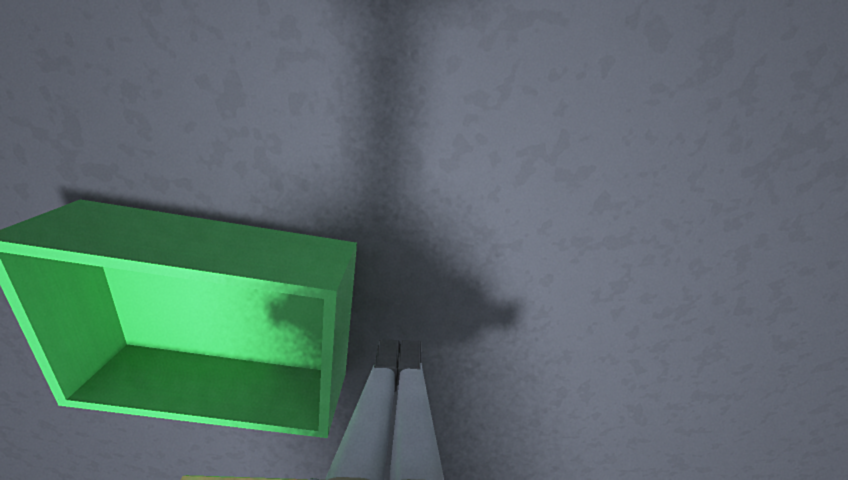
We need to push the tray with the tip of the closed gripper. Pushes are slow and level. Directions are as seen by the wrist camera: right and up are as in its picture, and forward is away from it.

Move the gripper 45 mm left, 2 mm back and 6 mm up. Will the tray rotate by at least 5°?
No
